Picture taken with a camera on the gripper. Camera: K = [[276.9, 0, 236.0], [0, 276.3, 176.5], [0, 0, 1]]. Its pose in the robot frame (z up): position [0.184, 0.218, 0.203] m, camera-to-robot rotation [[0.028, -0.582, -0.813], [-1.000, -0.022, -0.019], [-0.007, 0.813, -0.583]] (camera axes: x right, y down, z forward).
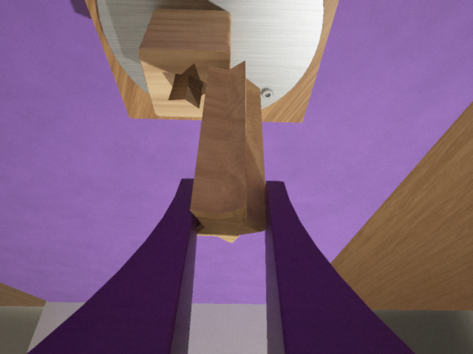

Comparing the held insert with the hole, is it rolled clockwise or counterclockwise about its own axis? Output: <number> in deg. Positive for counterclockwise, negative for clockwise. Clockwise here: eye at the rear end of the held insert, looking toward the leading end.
-7

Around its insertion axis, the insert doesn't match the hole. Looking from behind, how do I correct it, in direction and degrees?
Counter-clockwise by 7°

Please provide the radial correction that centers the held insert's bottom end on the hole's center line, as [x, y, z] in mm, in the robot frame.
[-4.7, 16.6, 0.0]

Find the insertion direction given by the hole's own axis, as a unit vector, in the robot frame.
[0.00, 0.00, -1.00]

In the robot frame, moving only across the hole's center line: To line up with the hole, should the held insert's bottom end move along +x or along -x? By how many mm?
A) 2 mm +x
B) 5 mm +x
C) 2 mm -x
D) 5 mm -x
D

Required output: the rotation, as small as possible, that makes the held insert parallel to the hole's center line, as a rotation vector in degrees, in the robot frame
[1, 0, 0]

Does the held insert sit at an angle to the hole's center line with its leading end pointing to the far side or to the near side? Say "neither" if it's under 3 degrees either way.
neither

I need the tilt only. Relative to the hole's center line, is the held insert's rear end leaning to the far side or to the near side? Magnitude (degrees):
0 degrees

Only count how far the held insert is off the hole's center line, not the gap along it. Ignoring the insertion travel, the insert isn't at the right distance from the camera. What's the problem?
It's too close to the camera.

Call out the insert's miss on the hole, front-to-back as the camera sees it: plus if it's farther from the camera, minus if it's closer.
-7 mm
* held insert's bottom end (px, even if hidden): [231, 82]
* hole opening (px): [188, 87]
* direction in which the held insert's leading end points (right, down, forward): [0.02, -0.81, 0.59]
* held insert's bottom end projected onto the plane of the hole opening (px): [231, 78]
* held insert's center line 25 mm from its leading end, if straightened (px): [230, 132]
